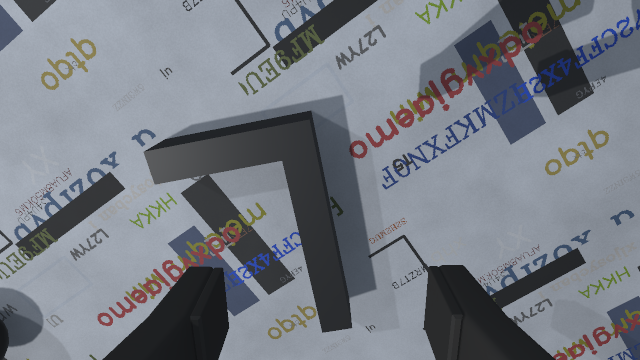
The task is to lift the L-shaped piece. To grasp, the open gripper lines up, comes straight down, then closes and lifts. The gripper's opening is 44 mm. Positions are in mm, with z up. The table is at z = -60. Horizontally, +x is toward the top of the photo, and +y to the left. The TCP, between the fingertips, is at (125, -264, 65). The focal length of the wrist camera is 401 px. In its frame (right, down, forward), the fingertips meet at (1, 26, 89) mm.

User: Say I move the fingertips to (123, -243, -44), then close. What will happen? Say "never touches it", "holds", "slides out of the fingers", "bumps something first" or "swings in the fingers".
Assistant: bumps something first
